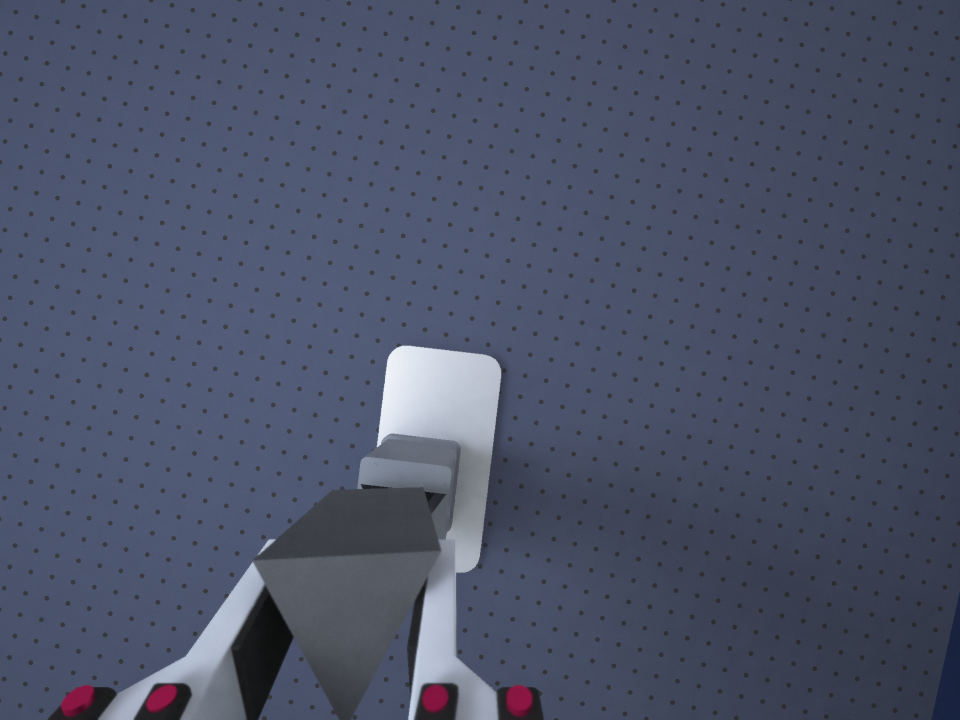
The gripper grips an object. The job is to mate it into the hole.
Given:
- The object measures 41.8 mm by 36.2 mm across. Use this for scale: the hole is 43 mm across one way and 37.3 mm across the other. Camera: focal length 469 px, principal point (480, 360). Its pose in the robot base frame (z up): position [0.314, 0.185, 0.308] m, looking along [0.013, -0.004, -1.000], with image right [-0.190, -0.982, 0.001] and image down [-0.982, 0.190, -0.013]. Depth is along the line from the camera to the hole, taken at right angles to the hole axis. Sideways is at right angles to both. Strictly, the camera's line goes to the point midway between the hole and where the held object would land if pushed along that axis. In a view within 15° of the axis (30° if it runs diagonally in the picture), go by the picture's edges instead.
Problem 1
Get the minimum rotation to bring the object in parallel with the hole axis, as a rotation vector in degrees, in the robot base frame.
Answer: [-10, -5, 0]

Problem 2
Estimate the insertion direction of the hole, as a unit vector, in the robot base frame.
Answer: [0.00, 0.00, -1.00]

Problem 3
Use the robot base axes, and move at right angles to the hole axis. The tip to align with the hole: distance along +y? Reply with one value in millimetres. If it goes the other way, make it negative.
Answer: -7.2

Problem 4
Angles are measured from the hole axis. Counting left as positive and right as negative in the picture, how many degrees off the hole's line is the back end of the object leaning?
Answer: -4°

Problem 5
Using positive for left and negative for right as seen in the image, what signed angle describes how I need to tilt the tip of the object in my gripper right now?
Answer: -4°

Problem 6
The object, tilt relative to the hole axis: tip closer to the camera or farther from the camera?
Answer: Farther

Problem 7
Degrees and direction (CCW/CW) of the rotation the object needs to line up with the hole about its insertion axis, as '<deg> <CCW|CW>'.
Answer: 7 CW

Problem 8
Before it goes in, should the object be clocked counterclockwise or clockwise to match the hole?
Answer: clockwise

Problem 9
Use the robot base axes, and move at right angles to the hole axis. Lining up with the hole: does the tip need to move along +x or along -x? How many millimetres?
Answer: 5.5 mm -x
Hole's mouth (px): (400, 513)
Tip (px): (378, 515)
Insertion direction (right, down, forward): [0.00, 0.01, 1.00]
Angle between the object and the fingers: 28°
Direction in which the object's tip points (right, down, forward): [-0.16, 0.14, 0.98]
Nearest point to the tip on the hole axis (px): (395, 523)
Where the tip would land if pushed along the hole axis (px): (384, 505)
